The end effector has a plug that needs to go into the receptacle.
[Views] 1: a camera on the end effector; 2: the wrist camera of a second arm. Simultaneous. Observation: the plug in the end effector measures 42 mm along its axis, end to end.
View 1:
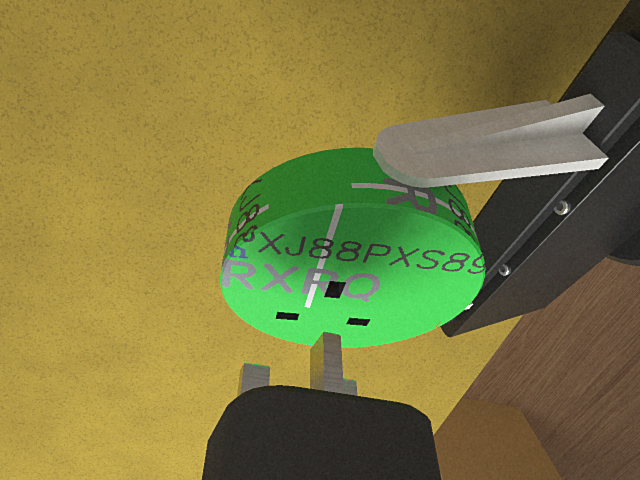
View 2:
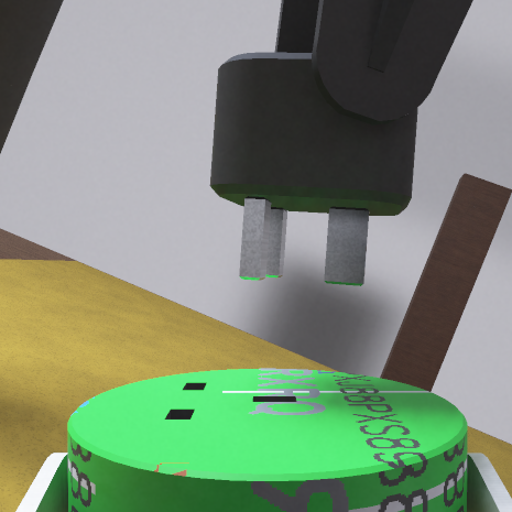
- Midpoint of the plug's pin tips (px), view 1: (312, 356)
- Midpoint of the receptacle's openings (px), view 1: (329, 303)
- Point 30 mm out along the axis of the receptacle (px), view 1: (332, 410)
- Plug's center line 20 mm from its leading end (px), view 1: (313, 450)
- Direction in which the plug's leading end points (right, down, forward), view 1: [0.00, -0.74, 0.67]
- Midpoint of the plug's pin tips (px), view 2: (307, 281)
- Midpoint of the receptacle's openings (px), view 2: (236, 399)
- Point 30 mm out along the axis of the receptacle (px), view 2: (236, 246)
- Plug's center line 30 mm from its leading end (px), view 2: (318, 137)
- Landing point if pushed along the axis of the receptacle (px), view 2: (307, 390)
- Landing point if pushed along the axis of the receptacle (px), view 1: (312, 273)

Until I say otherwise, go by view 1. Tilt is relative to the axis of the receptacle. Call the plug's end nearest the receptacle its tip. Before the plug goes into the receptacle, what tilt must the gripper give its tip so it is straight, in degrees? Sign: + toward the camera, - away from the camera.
+4°

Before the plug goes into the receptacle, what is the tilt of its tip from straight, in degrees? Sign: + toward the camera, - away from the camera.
-4°

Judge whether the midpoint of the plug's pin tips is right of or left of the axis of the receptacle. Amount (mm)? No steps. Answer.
Left, 4.4 mm

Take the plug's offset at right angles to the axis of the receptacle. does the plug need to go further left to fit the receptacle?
no

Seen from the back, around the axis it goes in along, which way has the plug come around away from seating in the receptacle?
Clockwise

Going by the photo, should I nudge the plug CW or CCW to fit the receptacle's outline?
Nudge it 10° CCW.

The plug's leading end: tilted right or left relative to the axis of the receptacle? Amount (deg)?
0°

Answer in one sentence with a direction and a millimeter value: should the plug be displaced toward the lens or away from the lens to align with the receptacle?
It should be displaced 15.7 mm away from the lens.

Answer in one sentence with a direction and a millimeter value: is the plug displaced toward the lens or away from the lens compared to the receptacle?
It is displaced 15.7 mm toward the lens.

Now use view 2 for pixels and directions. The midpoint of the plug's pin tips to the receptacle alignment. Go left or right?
Left

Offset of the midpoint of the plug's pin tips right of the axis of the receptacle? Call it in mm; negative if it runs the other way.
14.5
